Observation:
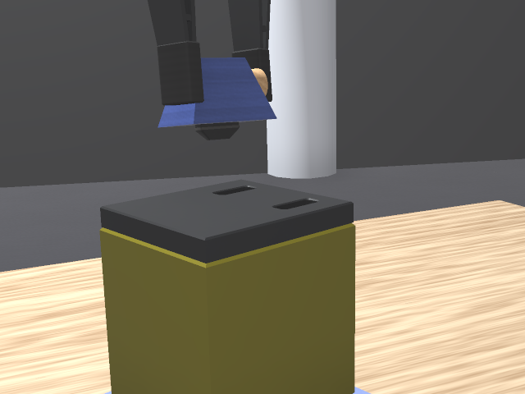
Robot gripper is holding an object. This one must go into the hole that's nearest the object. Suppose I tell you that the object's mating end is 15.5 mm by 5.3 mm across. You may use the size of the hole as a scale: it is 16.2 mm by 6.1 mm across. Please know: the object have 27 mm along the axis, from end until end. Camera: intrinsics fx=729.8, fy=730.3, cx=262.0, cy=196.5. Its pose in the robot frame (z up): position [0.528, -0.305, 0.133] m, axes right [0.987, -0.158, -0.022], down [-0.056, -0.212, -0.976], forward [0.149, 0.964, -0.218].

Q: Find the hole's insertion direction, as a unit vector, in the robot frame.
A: [0.00, 0.00, -1.00]
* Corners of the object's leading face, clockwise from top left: [206, 140], [226, 138], [230, 138], [210, 140]
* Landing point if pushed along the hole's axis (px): [220, 189]
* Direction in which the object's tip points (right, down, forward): [0.07, 0.99, 0.09]

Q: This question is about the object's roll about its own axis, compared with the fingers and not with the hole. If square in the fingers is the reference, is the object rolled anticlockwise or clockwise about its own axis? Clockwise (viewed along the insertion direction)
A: Clockwise

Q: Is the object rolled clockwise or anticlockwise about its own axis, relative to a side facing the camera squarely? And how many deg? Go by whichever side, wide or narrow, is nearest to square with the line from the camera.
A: 31° anticlockwise

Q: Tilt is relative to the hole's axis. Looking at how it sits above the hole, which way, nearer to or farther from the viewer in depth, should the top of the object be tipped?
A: Toward the viewer

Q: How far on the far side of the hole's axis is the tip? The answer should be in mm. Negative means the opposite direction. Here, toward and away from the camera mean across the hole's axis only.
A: 2

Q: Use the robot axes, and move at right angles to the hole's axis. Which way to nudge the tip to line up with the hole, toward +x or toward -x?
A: +x

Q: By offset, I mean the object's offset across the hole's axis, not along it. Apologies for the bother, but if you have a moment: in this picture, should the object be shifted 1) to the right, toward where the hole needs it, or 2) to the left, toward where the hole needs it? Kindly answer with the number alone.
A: 1

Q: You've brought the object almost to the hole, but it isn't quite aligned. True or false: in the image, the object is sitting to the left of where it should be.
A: True
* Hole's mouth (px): [235, 190]
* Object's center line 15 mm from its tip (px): [214, 95]

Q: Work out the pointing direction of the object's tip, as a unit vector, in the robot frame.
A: [0.03, -0.13, -0.99]
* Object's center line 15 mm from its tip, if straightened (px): [216, 95]

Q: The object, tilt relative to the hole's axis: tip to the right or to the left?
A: Right

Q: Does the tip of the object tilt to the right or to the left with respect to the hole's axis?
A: Right

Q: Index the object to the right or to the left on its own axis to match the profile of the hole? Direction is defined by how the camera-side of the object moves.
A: Right

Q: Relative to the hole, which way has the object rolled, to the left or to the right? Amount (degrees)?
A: 7° left
